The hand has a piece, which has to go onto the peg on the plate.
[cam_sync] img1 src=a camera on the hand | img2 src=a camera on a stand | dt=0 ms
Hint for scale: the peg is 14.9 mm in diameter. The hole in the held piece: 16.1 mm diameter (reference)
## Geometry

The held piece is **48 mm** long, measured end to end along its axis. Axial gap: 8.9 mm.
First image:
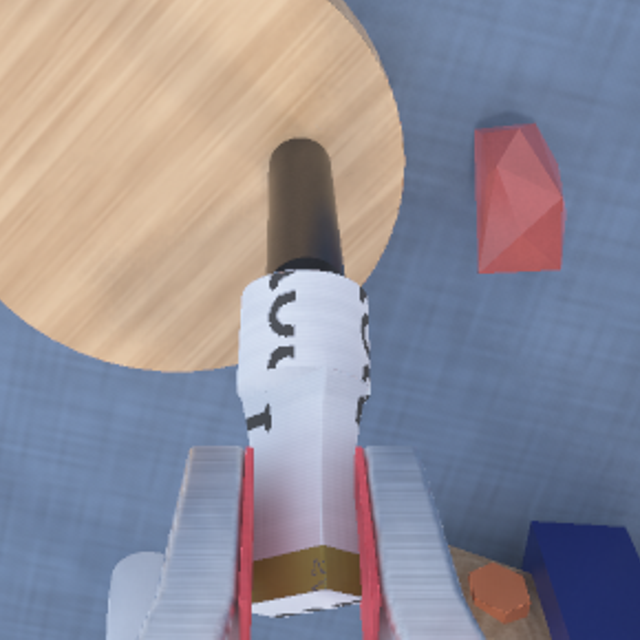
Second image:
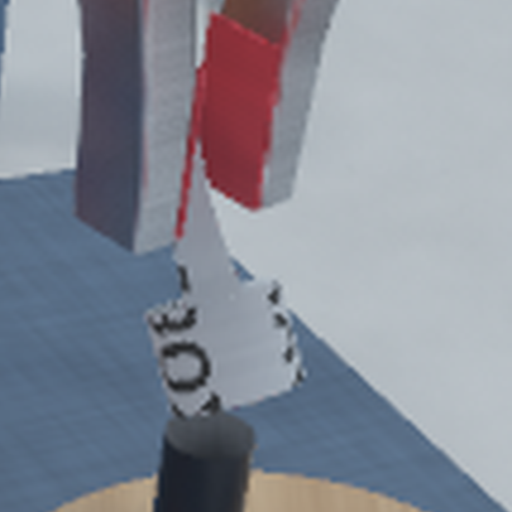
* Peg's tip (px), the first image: (306, 293)
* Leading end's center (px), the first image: (304, 298)
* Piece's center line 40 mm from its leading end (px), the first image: (301, 544)
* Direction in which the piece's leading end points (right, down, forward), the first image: [0.03, -0.80, 0.60]
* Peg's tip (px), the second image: (210, 434)
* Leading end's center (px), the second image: (238, 397)
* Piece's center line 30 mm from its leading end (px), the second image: (190, 214)
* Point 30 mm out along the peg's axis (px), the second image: (235, 271)
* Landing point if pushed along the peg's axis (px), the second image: (231, 445)
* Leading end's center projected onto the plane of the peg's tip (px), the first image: (303, 272)
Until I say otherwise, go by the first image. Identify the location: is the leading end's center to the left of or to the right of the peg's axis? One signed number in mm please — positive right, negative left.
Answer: -0.3
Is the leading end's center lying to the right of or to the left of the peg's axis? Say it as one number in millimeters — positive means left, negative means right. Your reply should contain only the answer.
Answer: 0.3
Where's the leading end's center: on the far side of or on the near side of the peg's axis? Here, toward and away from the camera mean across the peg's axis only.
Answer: Near side
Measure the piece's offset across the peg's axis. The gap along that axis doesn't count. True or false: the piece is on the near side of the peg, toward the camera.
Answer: True
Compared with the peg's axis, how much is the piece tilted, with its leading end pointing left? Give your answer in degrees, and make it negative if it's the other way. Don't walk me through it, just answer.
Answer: -3
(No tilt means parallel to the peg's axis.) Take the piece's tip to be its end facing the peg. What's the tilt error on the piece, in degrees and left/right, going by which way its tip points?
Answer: 3° right
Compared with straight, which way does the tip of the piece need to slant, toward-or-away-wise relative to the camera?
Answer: Away from the camera
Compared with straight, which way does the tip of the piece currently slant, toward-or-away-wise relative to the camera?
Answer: Toward the camera
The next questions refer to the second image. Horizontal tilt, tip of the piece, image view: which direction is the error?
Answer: Right
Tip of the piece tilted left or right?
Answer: Right
